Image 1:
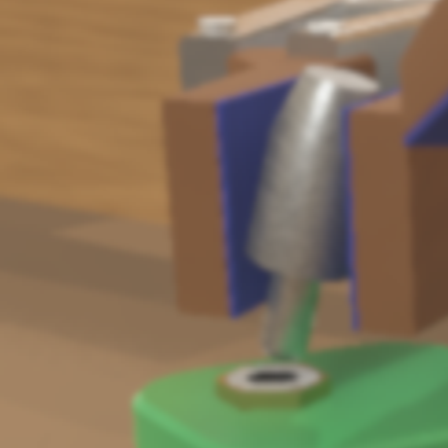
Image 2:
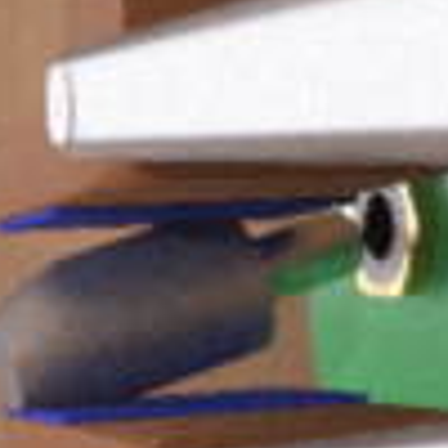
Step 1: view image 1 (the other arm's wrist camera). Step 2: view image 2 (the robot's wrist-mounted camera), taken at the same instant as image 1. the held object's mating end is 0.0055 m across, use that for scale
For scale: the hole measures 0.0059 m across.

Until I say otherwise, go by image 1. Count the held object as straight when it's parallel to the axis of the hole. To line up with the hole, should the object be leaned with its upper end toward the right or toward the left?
Its upper end should be leaned toward the left.
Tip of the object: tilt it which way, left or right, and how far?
13° to the right
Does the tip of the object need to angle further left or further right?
Further right
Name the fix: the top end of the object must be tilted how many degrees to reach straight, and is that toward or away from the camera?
7 degrees away from the camera
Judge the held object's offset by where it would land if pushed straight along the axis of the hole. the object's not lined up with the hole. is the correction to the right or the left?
to the left
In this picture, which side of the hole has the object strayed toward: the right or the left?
It has strayed toward the right.
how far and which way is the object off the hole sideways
1.0 mm right
